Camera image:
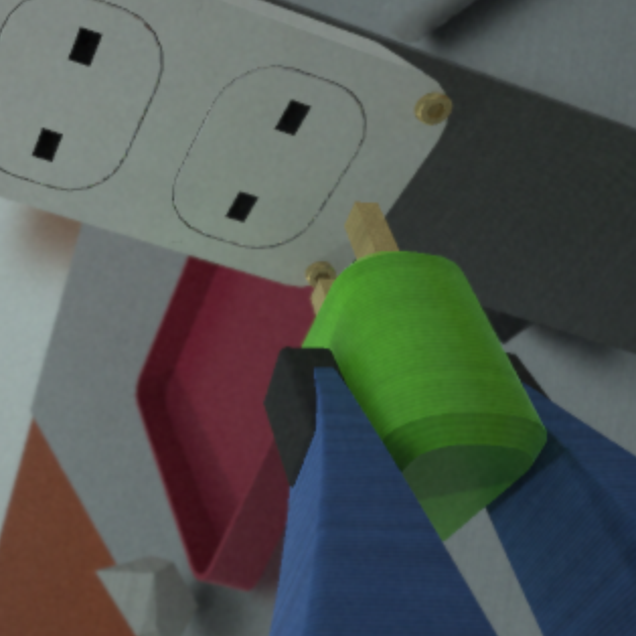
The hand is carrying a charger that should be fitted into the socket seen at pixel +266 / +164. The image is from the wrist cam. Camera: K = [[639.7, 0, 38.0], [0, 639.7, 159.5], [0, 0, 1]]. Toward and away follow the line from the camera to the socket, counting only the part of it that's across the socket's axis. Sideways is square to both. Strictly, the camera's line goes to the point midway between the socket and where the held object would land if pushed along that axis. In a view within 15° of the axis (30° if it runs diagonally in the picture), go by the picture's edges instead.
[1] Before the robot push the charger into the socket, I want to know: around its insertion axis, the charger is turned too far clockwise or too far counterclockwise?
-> Too far counterclockwise
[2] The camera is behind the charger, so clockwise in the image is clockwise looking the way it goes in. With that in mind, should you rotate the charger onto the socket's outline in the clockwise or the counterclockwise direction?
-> Rotate it in the clockwise direction.
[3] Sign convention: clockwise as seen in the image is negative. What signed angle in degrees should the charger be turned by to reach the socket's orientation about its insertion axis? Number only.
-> -18
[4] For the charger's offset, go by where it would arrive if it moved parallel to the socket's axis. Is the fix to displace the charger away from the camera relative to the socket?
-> No
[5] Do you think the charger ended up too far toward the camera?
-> No
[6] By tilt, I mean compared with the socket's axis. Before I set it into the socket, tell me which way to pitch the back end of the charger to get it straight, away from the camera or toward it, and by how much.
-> Toward the camera by 10°
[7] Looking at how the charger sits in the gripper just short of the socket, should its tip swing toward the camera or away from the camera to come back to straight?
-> Its tip should swing 10° away from the camera.
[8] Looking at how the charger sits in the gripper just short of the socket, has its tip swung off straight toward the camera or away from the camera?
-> Its tip has swung 10° toward the camera.
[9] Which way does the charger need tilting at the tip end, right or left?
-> Left
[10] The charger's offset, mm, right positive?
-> 3 mm
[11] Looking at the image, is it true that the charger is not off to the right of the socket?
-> No
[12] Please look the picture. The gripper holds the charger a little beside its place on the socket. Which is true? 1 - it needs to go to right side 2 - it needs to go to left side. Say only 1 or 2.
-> 2
